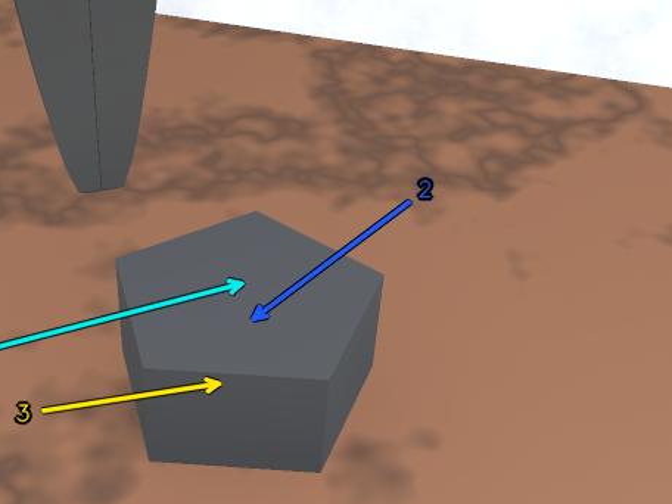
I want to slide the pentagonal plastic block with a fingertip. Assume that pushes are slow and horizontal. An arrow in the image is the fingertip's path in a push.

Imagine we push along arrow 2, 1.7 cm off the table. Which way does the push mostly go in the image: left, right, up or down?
left

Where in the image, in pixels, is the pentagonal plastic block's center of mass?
(244, 341)

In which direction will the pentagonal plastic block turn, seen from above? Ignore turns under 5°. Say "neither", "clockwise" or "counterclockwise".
neither
